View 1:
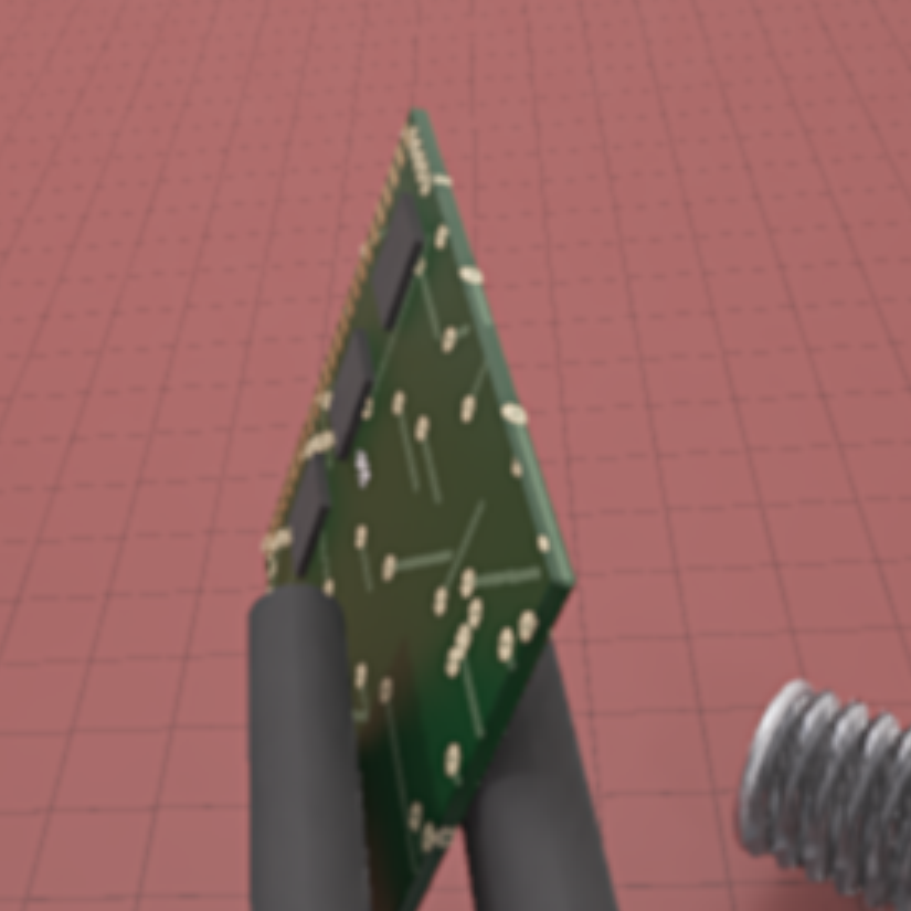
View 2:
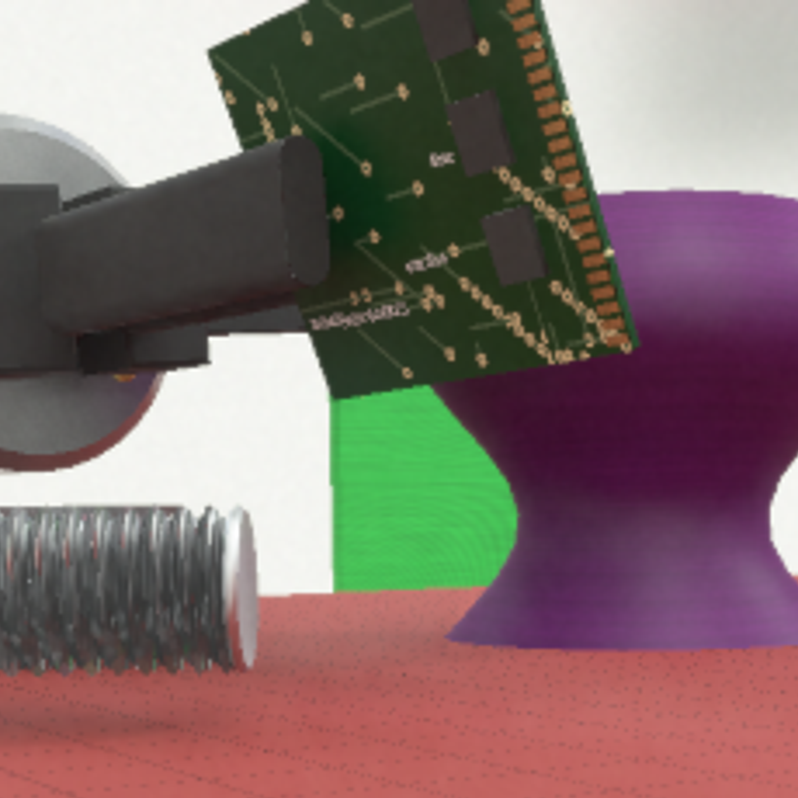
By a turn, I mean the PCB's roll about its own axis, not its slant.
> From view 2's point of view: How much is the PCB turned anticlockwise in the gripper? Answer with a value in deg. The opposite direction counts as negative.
18

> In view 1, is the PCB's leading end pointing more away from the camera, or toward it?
away
